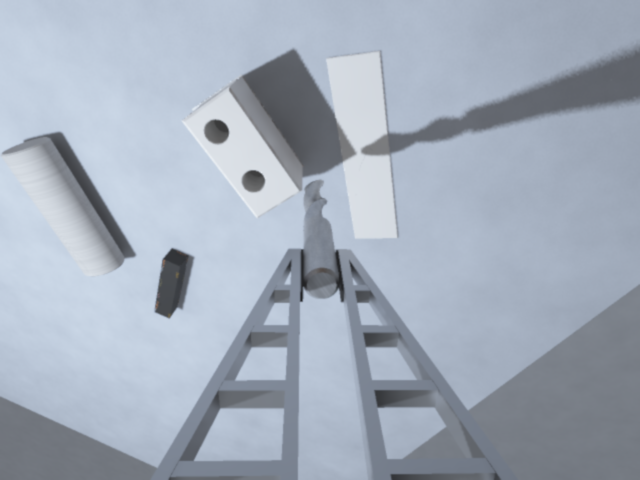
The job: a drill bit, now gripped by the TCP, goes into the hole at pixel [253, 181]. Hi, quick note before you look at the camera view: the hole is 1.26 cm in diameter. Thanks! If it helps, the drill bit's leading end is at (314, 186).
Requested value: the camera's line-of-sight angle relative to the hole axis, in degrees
20°
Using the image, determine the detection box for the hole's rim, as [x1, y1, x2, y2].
[242, 170, 265, 192]
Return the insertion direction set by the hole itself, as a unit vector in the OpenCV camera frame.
[-0.03, -0.45, 0.89]
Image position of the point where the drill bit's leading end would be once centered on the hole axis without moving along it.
(253, 181)
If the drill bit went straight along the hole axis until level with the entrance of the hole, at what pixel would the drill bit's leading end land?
(314, 185)
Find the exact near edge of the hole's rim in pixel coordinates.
(254, 170)
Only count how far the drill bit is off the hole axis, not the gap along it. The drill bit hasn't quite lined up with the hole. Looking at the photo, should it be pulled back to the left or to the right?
It should be pulled back to the left.
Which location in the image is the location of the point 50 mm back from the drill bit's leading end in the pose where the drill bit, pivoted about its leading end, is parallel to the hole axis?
(316, 223)
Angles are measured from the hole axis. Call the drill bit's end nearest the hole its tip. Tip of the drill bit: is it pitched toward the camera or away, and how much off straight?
Away, 2°
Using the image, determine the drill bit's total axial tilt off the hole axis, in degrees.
2°
